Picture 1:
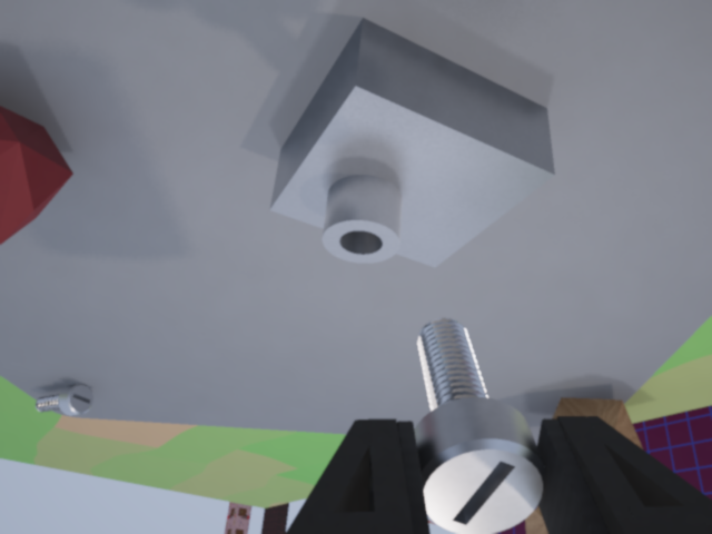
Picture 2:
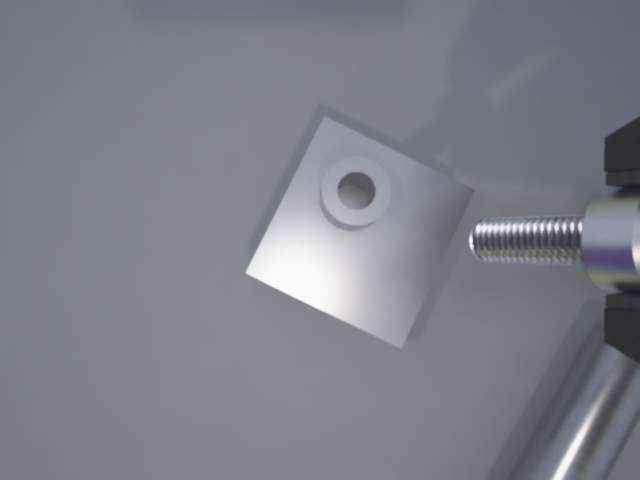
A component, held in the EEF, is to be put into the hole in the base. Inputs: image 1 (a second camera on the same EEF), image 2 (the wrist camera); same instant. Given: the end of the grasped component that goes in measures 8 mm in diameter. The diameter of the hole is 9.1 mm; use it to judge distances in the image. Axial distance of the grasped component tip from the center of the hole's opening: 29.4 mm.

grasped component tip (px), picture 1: [442, 337]
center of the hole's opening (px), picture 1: [361, 242]
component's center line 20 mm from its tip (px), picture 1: [464, 425]
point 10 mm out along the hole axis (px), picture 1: [357, 284]
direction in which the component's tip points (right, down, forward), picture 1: [-0.03, -0.47, 0.88]
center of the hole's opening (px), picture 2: [356, 190]
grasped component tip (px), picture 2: [482, 239]
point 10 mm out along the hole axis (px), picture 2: [361, 182]
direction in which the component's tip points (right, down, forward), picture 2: [-0.56, 0.00, 0.83]
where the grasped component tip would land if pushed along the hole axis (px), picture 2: [440, 251]
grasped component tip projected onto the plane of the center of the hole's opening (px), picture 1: [442, 189]

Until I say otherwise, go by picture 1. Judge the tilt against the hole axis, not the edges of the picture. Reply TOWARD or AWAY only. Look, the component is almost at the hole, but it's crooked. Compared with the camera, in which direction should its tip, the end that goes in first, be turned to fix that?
TOWARD

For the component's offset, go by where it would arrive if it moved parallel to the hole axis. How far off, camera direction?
18.8 mm too close to the camera.

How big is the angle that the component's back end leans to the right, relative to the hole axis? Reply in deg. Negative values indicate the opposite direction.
6

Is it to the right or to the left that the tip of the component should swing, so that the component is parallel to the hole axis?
right

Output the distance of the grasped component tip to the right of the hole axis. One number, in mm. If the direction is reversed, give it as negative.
15.4

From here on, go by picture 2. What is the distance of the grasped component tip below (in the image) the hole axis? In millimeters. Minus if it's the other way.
14.3

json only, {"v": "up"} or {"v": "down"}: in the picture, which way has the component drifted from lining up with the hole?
{"v": "down"}

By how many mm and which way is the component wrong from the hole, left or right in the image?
19.6 mm right
